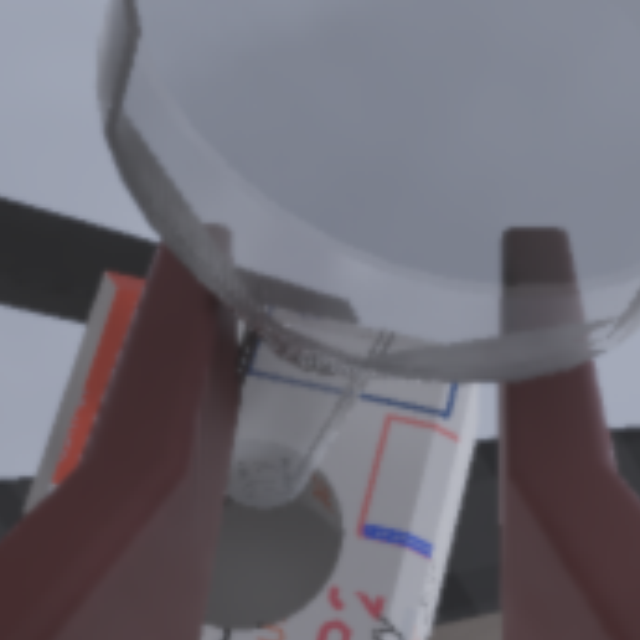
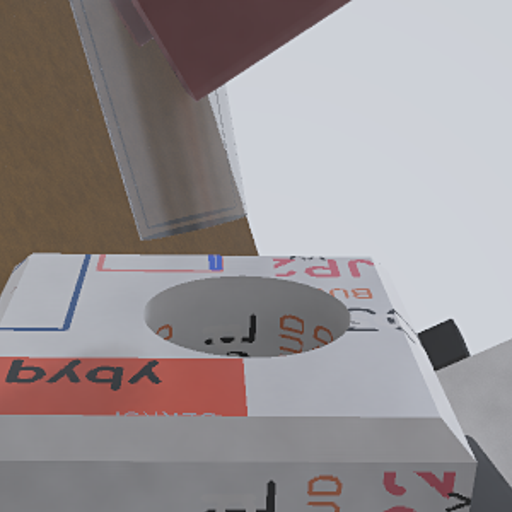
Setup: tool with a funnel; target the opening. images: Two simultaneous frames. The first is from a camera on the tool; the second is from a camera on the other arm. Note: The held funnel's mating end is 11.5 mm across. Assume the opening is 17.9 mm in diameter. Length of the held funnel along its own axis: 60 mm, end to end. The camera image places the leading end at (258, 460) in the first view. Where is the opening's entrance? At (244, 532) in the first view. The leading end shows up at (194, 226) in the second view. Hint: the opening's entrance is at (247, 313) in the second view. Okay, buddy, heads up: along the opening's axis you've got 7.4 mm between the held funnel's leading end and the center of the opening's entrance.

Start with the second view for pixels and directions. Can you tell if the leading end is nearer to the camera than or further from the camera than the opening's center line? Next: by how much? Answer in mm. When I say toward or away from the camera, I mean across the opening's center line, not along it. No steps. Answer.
further, 0.6 mm
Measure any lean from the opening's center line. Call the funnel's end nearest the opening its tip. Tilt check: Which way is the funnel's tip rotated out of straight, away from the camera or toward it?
The tip is rotated 14° toward the camera.
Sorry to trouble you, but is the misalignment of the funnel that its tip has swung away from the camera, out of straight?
No
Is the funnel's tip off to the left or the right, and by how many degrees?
The right, 14°
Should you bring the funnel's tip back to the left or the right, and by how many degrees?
The left, 14°
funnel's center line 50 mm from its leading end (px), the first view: (413, 113)
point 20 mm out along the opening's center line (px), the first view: (221, 460)
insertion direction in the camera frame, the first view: [-0.03, 0.44, 0.90]
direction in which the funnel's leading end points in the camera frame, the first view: [-0.31, 0.57, 0.76]
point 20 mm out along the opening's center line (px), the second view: (254, 71)
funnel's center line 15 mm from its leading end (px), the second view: (150, 40)
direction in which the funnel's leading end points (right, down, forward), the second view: [0.22, 0.94, 0.25]
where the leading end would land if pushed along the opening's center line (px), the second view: (193, 309)
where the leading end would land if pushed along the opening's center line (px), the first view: (265, 486)
